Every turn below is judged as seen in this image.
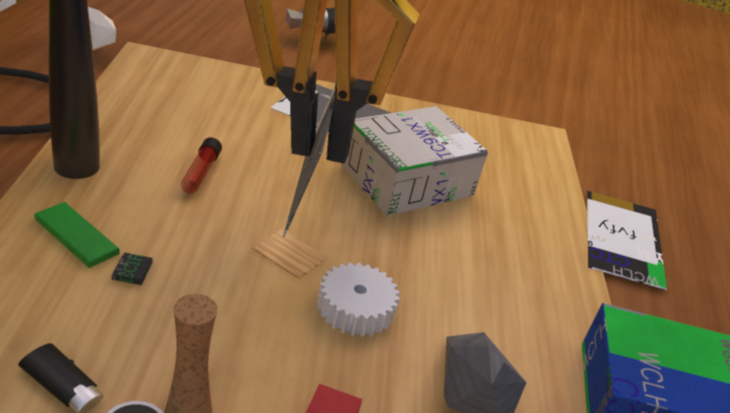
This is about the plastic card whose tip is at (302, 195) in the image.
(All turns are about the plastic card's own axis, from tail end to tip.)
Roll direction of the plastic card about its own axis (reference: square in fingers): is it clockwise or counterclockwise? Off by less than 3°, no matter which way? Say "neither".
Clockwise
